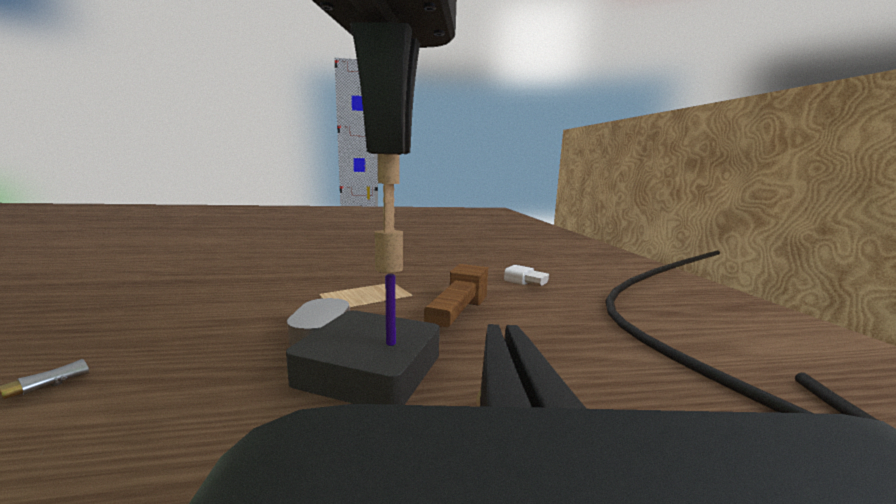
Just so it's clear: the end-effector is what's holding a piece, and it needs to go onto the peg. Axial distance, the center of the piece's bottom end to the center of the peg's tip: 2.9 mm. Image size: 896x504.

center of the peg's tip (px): x=390, y=274
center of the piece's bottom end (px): x=389, y=270
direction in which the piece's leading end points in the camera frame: [-0.02, 0.98, 0.19]
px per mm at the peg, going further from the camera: 0.6
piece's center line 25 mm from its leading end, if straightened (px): x=388, y=221
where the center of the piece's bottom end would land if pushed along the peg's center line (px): x=389, y=275
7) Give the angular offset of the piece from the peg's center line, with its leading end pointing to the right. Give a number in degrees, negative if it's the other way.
0
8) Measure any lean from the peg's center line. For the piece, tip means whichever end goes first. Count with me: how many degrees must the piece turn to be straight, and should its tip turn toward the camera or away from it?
3 degrees, away from the camera.
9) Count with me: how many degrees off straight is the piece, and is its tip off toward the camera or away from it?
3 degrees, toward the camera.
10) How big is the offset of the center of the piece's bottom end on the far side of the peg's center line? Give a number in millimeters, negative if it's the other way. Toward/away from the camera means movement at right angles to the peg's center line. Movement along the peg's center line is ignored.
-2
